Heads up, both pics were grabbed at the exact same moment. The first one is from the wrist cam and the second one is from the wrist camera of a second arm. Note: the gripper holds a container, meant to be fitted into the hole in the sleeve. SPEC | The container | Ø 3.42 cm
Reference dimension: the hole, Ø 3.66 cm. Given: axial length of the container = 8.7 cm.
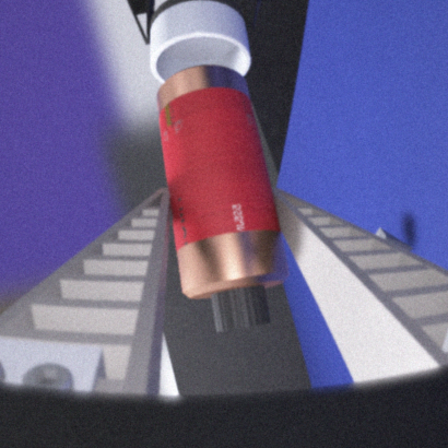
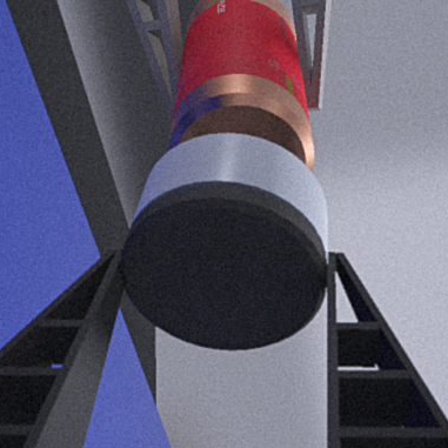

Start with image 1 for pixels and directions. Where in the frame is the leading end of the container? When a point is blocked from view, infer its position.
(201, 88)
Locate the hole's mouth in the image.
(201, 65)
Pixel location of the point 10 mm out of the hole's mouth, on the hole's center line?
(202, 85)
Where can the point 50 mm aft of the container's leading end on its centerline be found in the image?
(224, 215)
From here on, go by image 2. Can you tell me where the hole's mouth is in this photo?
(236, 213)
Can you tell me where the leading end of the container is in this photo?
(242, 164)
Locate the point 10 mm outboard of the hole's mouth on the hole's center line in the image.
(240, 187)
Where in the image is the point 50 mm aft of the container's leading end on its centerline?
(241, 72)
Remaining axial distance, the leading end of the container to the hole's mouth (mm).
13.7 mm
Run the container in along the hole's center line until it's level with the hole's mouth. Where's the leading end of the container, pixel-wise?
(236, 198)
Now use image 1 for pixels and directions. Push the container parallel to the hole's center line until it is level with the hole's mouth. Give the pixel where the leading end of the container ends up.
(198, 60)
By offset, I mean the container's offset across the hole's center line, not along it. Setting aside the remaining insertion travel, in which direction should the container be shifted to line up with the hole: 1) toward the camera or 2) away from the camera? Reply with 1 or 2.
2
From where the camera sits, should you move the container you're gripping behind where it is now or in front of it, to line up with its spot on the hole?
Behind
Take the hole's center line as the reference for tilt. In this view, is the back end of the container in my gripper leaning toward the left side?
No
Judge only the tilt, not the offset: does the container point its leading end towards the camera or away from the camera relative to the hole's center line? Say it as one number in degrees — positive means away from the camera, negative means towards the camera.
0
